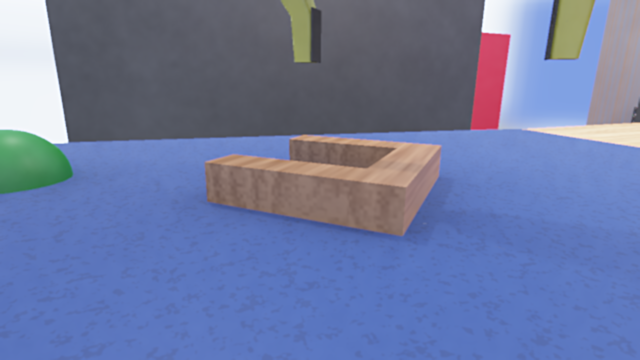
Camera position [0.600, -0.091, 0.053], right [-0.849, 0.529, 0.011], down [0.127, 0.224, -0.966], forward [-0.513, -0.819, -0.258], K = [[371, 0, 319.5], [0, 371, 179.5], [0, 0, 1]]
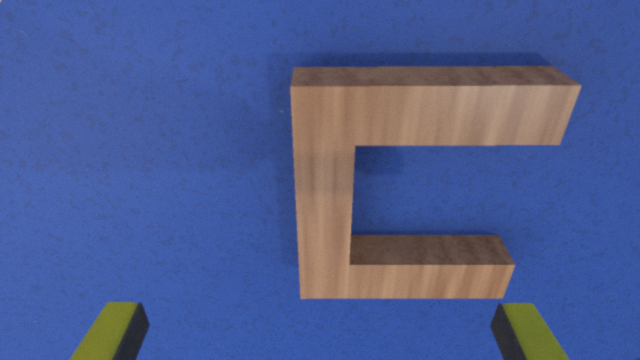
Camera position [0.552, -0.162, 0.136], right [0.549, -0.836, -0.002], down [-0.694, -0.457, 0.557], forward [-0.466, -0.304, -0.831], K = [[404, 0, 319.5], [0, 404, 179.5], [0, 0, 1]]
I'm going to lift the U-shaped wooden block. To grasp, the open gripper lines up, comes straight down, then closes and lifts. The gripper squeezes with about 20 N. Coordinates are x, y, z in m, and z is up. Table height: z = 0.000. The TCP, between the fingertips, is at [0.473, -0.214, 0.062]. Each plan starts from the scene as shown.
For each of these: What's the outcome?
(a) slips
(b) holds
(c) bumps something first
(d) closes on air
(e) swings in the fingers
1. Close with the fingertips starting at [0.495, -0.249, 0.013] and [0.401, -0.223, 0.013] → b
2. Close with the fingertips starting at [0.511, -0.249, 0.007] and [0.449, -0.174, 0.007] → b
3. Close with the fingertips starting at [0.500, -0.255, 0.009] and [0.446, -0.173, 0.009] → b
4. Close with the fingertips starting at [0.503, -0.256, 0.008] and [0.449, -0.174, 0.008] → b
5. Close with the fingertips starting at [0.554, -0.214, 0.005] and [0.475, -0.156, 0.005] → a
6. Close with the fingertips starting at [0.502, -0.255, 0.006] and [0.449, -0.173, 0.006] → b
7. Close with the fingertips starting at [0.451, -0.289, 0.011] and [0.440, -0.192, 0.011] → a
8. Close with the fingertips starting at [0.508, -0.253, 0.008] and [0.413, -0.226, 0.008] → b
